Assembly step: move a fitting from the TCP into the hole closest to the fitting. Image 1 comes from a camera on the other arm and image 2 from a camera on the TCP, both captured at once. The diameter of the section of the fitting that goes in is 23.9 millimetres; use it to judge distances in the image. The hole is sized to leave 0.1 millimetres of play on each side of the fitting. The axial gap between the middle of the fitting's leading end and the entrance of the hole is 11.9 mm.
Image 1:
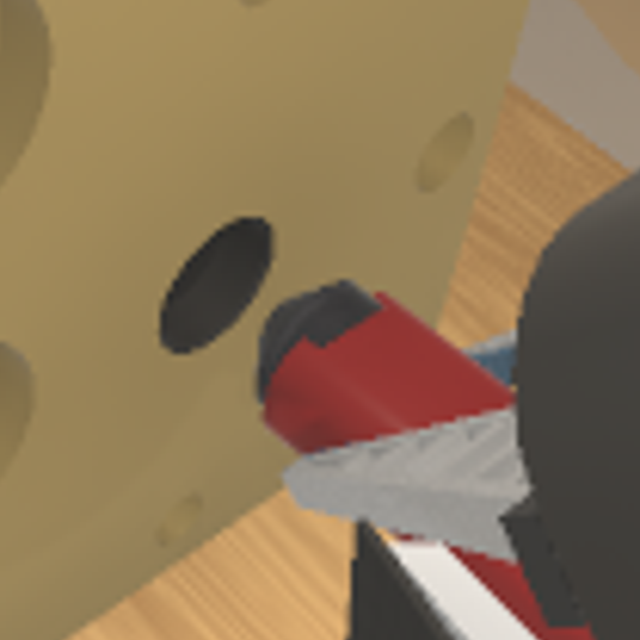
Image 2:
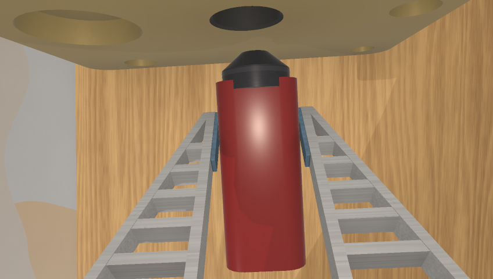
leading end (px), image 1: (281, 322)
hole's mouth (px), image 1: (218, 286)
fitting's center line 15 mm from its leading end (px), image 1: (351, 378)
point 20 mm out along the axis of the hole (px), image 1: (309, 358)
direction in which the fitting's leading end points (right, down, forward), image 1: [-0.64, -0.63, 0.45]
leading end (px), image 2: (254, 53)
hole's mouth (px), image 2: (246, 19)
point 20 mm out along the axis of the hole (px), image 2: (249, 76)
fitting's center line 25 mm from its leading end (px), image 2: (258, 124)
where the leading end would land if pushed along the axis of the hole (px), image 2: (252, 19)
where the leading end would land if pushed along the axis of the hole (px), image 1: (227, 280)
